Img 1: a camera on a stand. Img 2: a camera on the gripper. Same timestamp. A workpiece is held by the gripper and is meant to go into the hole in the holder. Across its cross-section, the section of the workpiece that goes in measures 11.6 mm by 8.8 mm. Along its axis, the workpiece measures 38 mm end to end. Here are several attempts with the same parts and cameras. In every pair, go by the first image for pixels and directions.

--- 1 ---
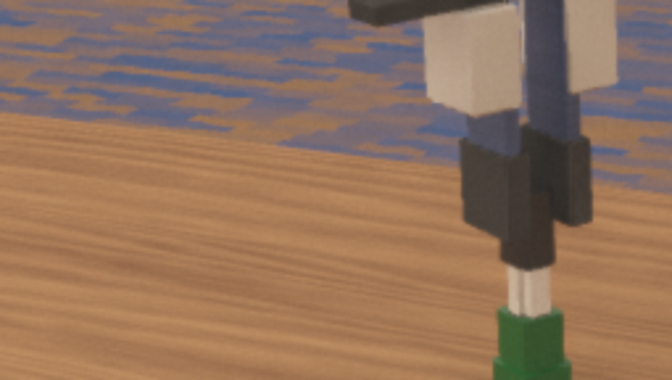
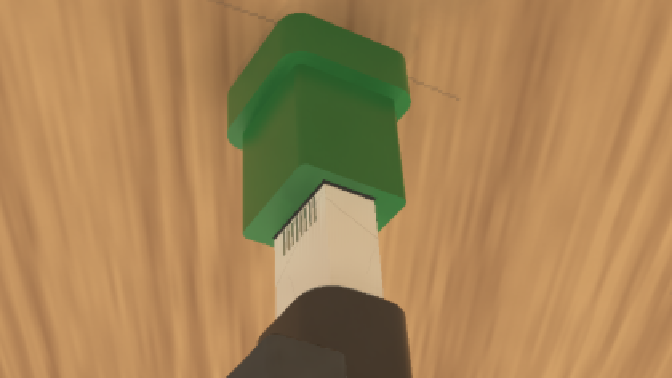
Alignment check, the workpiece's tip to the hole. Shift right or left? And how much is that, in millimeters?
0.0 mm

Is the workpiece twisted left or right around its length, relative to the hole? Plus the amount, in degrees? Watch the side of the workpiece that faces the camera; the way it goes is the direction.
0 deg

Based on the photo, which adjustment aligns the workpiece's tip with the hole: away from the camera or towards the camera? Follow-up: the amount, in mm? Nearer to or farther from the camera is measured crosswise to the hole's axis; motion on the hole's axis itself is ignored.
0.0 mm
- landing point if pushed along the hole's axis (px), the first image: (529, 310)
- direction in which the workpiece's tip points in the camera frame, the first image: [0.06, 0.96, 0.27]

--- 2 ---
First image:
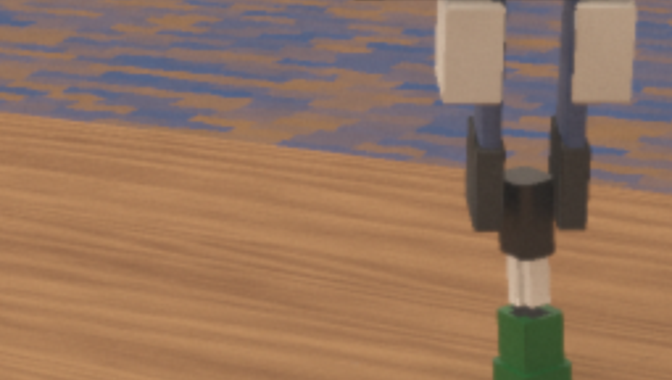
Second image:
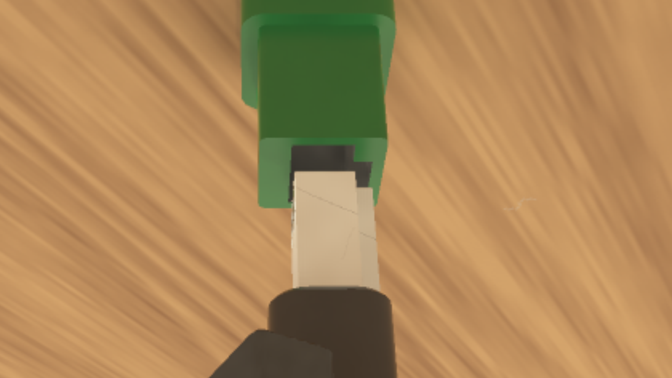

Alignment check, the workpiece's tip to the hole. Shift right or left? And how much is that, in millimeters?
0.0 mm

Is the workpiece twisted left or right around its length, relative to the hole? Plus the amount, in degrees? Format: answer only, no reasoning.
0 deg

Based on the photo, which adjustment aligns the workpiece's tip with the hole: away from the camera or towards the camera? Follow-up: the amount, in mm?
away, 0.1 mm
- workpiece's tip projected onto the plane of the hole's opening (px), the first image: (529, 310)
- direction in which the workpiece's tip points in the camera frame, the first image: [0.07, 0.96, 0.27]

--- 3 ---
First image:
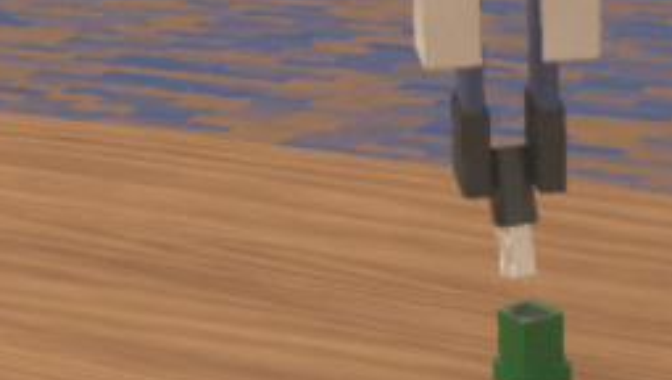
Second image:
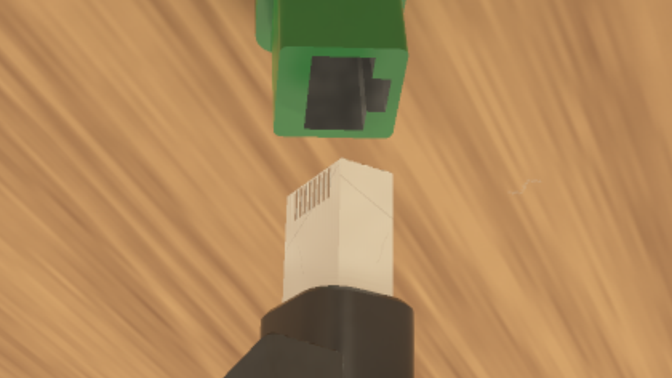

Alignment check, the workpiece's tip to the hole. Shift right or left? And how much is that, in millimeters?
right, 1.8 mm

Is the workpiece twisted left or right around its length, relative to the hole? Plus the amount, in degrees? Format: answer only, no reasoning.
left, 26 deg

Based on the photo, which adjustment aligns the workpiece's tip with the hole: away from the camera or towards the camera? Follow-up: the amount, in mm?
towards, 2.9 mm
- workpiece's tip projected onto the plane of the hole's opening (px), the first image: (523, 306)
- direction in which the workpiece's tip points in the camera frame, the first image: [0.14, 0.99, 0.04]

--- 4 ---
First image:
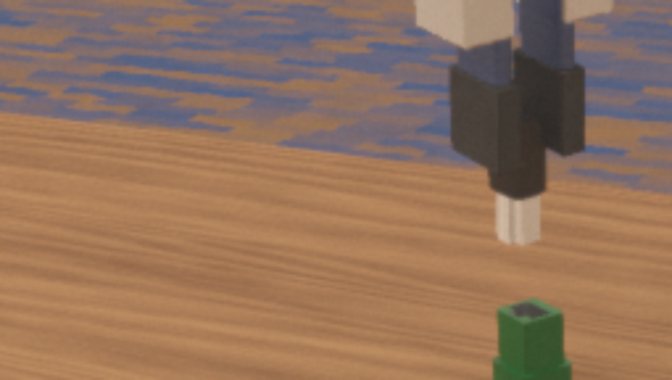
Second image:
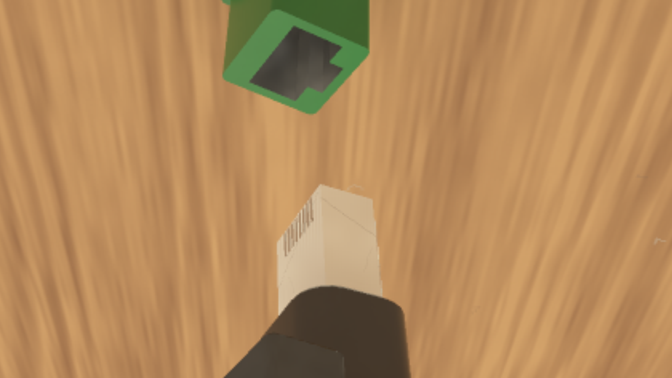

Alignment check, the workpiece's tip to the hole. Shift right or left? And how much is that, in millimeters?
right, 2.3 mm

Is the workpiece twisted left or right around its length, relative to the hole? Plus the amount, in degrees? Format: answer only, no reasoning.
right, 4 deg

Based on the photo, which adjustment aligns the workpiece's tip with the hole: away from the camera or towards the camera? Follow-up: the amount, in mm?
away, 3.7 mm
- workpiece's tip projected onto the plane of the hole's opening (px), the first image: (522, 315)
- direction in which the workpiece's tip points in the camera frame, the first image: [0.06, 0.93, 0.36]

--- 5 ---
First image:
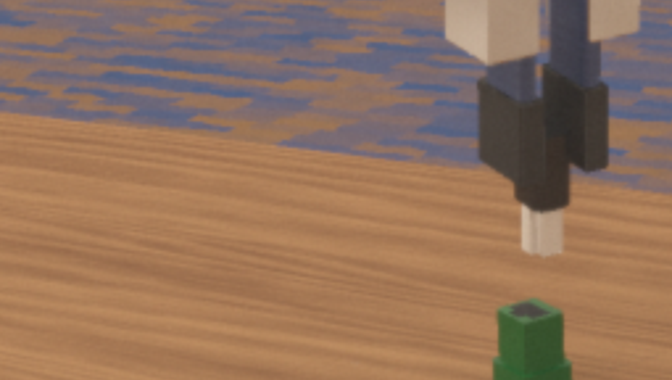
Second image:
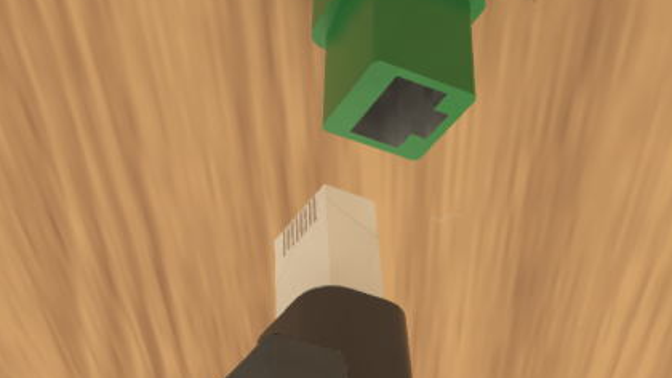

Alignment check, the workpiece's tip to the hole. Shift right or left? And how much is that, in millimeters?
left, 4.4 mm

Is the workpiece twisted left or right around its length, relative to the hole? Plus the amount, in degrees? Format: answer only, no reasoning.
left, 4 deg

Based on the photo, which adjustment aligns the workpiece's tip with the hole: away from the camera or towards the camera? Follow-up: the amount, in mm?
towards, 7.5 mm
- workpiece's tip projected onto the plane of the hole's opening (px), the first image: (544, 300)
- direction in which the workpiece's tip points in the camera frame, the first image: [0.04, 0.93, 0.37]
